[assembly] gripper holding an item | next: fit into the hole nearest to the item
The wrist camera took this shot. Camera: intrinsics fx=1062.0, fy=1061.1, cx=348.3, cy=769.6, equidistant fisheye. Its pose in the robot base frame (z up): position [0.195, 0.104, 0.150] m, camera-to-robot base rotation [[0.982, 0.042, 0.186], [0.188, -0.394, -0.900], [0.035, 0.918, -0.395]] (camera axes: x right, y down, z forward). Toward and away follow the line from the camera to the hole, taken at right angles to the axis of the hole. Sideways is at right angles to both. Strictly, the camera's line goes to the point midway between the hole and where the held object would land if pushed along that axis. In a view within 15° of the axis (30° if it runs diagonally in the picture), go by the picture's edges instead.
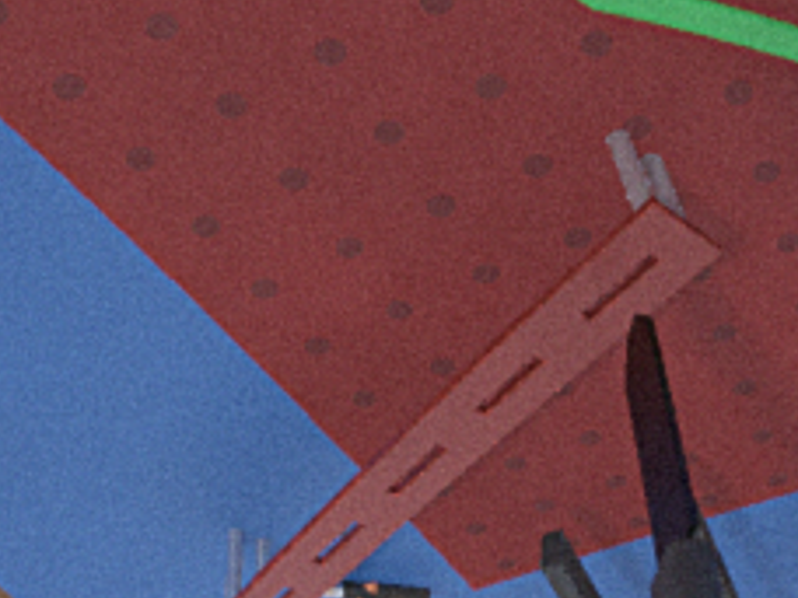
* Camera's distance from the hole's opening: 23.4 cm
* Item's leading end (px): [632, 326]
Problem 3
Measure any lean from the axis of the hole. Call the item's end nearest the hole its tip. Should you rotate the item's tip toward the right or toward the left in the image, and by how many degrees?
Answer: Toward the left, 2°
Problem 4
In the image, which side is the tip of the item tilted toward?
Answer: Right
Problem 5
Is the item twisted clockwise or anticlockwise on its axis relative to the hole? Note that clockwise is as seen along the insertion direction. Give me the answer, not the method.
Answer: Anticlockwise
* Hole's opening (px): [620, 289]
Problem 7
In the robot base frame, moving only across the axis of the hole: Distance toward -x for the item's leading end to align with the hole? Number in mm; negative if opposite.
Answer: +0.3
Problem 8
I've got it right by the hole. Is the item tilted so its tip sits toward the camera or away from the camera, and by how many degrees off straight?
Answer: Tip away from the camera, 2°
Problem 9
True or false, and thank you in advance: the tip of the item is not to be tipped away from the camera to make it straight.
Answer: True
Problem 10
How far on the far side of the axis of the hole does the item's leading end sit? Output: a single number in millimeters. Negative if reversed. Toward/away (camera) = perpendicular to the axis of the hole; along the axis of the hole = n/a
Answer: +0.2
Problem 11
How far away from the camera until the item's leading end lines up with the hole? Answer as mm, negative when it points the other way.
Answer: -0.2
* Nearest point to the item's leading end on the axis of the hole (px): [631, 326]
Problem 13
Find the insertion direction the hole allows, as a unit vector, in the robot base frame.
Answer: [0.00, 0.00, -1.00]
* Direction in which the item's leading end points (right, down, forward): [0.02, -0.91, 0.41]
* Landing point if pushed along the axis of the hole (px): [621, 289]
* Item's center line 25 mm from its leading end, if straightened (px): [657, 415]
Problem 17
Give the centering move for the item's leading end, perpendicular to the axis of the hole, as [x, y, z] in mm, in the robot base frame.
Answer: [-0.3, 0.0, 0.0]
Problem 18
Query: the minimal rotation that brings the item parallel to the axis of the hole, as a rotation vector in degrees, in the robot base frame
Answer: [0, 3, 0]
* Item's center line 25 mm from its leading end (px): [651, 413]
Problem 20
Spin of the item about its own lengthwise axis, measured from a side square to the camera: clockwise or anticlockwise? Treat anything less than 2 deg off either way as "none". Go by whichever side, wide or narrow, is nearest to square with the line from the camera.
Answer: Clockwise
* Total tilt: 3 deg
